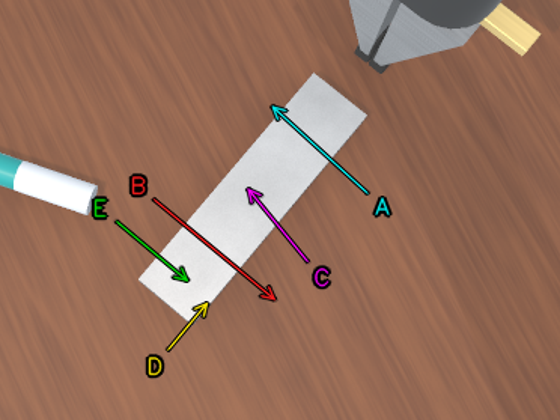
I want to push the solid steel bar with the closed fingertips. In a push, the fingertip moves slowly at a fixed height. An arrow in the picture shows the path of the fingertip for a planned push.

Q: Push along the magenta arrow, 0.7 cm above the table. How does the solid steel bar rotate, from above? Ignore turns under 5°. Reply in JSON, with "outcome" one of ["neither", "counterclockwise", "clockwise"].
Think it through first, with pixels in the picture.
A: The push goes from (307, 261) to (248, 189).
In the picture, it goes mostly up.
The center of mass is at (253, 198).
The push's line passes through the center of mass.
Pushing up, through the center of mass, slides it with almost no turn.
Answer: {"outcome": "neither"}
